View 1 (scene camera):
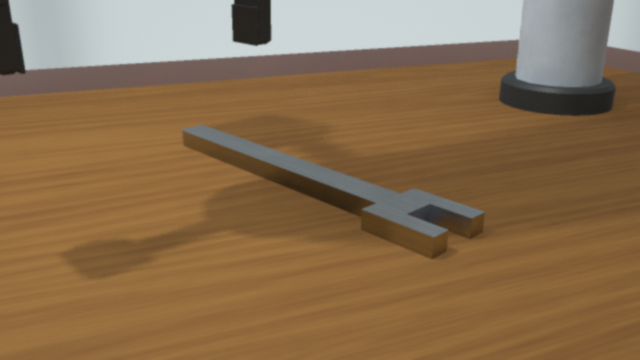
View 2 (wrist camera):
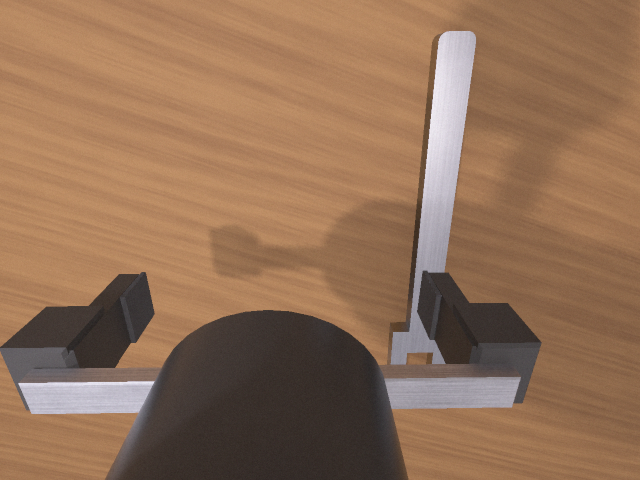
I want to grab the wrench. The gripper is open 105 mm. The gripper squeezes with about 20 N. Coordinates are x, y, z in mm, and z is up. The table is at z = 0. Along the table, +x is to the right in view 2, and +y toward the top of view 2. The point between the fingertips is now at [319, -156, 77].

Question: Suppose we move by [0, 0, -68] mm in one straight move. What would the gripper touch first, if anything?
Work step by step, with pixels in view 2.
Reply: Path of the gripper's tip: [286, 292] to [293, 226]
Height above the table: 77 mm to 9 mm
Nothing is in the way.
Answer: Nothing

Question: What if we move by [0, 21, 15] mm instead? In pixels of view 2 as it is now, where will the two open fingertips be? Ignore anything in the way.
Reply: [120, 264] and [438, 263]

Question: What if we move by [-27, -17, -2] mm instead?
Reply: [94, 327] and [348, 324]

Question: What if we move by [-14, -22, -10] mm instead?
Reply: [136, 325] and [376, 323]

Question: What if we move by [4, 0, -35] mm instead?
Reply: [189, 253] and [408, 252]

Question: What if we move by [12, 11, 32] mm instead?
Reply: [142, 318] and [493, 315]

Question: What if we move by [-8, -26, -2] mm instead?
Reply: [146, 343] and [393, 340]

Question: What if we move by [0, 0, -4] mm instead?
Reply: [155, 287] and [416, 285]

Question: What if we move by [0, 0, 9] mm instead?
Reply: [142, 305] and [425, 303]
